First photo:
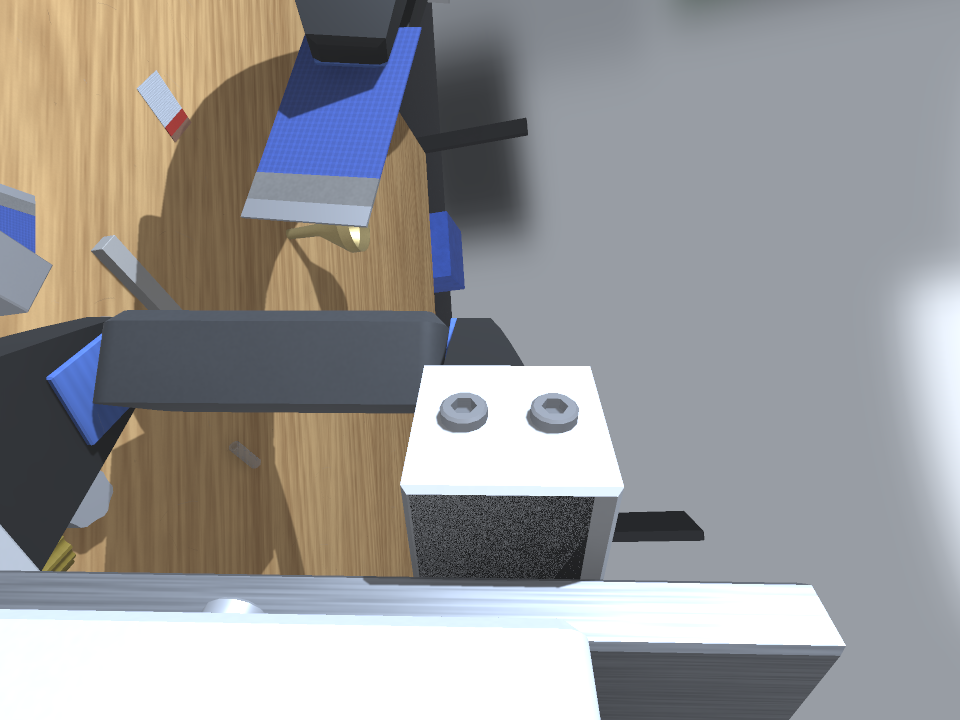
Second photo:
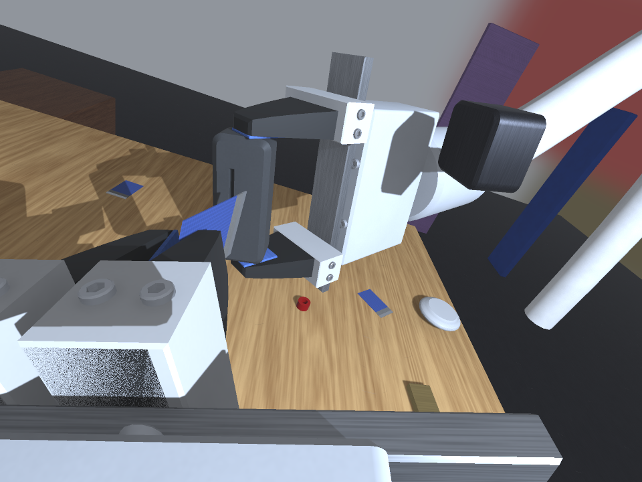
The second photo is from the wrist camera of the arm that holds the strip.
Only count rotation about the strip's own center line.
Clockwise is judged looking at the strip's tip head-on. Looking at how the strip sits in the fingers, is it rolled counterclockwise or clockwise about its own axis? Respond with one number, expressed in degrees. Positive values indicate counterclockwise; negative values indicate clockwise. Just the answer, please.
18
